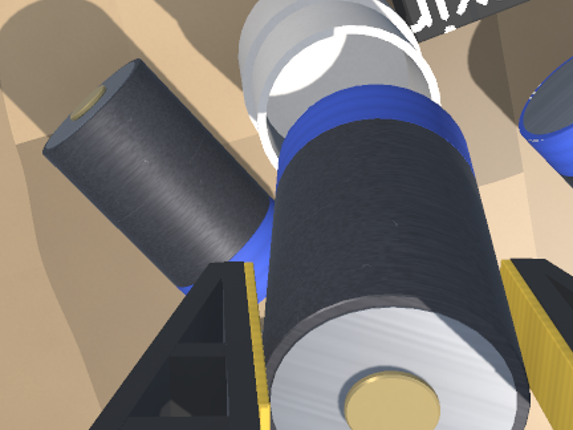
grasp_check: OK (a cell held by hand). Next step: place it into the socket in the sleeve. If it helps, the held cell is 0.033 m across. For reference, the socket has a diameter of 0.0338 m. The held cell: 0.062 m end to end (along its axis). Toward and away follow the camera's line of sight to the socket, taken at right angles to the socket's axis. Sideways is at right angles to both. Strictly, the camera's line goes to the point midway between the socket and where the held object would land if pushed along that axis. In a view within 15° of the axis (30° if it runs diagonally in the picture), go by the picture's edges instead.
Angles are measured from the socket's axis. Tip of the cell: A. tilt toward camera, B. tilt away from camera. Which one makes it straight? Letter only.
B

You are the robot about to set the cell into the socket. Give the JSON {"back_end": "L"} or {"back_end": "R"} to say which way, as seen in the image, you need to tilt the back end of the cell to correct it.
{"back_end": "R"}

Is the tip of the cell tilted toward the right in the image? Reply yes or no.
yes
